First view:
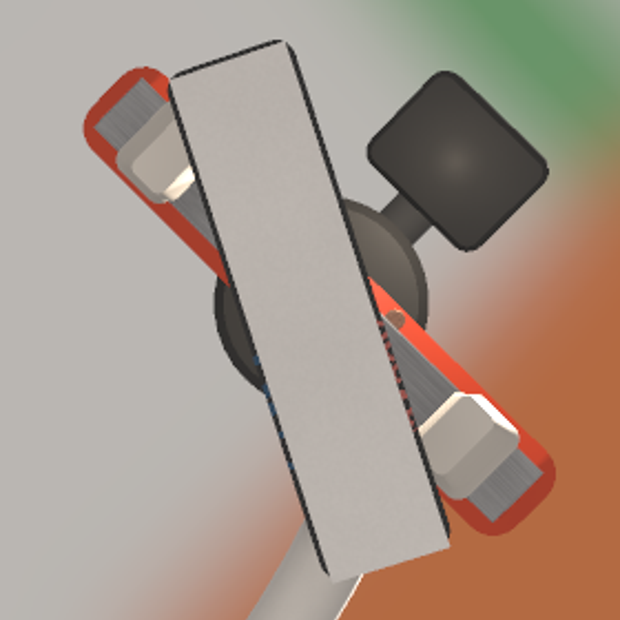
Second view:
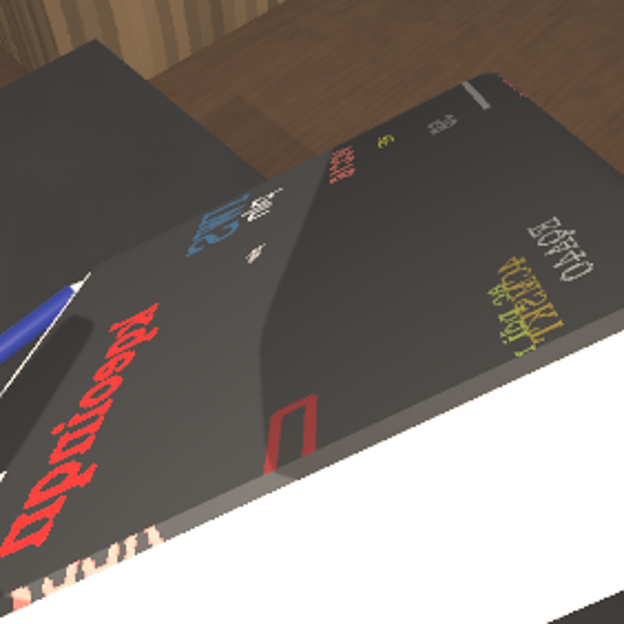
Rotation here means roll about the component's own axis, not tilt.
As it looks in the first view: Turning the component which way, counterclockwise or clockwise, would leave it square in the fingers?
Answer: counterclockwise
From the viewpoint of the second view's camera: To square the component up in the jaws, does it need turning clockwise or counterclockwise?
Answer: clockwise
